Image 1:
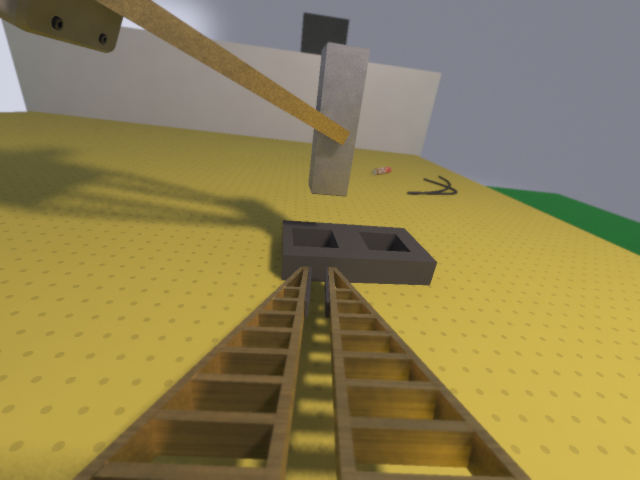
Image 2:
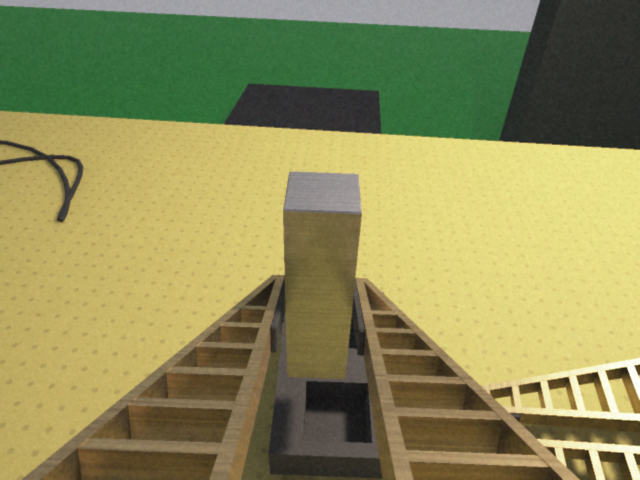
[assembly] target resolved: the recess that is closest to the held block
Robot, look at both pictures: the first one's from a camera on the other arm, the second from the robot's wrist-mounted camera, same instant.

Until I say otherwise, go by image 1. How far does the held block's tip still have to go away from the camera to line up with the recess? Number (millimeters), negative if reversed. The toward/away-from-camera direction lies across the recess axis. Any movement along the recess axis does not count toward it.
-9.9
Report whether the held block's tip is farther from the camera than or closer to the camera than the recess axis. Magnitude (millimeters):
Farther, 9.9 mm
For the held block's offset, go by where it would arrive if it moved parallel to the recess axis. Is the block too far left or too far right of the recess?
right
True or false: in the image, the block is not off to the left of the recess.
True
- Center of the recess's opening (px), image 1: (314, 237)
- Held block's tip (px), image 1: (326, 190)
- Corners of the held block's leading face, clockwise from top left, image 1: (308, 184), (339, 187), (345, 196), (311, 193)
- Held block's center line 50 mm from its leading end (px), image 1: (338, 99)
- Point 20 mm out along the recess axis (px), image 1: (317, 206)
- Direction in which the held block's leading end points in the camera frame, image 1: [-0.12, 0.90, 0.42]
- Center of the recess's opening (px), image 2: (337, 410)
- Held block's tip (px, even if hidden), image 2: (317, 355)
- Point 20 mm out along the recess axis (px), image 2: (340, 380)
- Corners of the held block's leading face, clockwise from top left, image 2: (292, 333), (342, 335), (343, 378), (288, 376)
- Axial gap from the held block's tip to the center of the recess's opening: 27.7 mm
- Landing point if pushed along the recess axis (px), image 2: (315, 397)
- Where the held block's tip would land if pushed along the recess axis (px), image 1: (321, 232)
